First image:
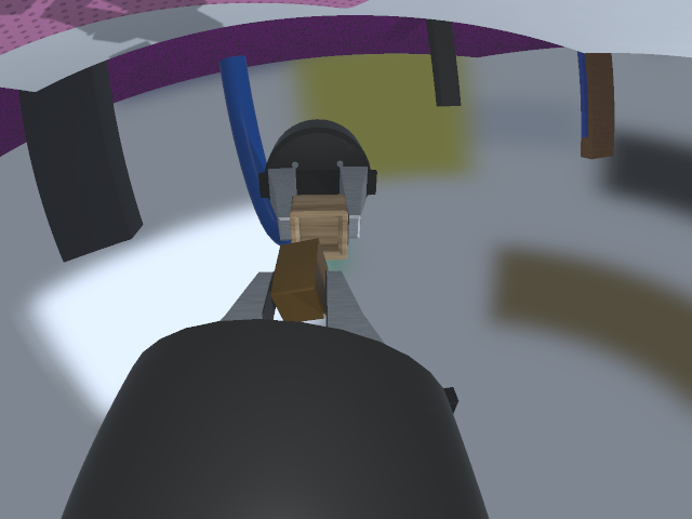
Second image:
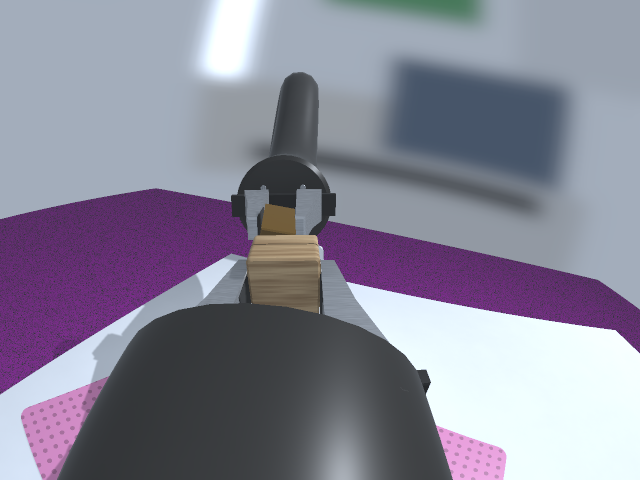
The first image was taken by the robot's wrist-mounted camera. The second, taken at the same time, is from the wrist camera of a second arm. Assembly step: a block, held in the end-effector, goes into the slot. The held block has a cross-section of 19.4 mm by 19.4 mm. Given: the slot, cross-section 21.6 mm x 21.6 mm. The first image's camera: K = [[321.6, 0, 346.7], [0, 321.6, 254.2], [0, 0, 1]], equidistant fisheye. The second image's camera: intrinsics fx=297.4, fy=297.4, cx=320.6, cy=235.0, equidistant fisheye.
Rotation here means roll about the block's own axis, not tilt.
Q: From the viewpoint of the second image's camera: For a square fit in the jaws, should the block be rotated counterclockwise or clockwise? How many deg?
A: 13° counterclockwise
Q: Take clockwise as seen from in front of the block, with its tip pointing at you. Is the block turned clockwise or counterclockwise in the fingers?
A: Clockwise
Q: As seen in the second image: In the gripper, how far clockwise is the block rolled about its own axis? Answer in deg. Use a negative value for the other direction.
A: 13
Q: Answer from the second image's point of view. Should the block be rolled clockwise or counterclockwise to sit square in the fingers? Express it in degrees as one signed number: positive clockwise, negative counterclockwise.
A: -13
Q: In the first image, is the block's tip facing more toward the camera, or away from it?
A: Away
